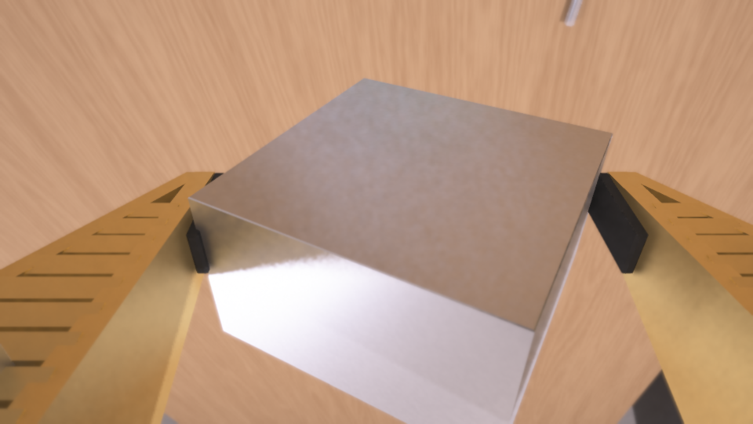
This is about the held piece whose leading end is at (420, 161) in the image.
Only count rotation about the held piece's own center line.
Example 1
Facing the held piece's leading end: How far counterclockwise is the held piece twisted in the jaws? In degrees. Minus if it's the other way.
-29
